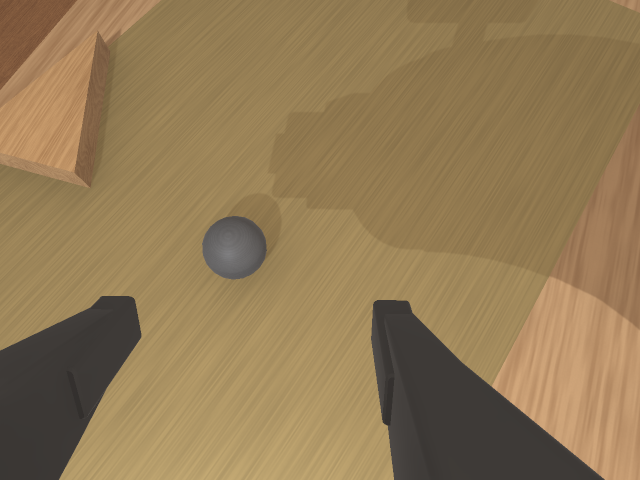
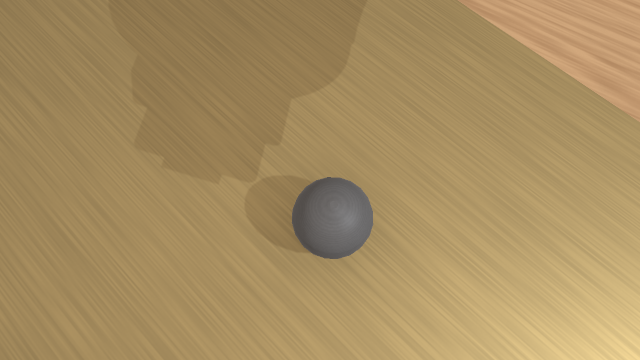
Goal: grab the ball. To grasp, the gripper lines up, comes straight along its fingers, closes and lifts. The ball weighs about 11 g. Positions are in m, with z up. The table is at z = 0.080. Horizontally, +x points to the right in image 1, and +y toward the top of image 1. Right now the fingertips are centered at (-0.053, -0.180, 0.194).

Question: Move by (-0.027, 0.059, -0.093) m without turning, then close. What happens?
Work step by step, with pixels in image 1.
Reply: Open fingertips: (177, 243) and (296, 244)
Their height above the table: 0.021 m
Way in: clear.
The fingers overlap it by 0.013 m from their tips.
Width at the pads: 0.031 m
Once gripped, the pads press on it about 15° from head-on.
Weight: about 11 g
Center of mass: (234, 247)
The pads can hold that.
Answer: It's held firmly, and lifts cleanly.

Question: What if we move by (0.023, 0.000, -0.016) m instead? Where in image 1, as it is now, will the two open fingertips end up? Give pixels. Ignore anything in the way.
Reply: (239, 329) and (446, 332)

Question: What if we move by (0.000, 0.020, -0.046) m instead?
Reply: (196, 290) and (357, 292)

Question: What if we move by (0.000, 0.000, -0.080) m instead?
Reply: (213, 357) and (354, 359)
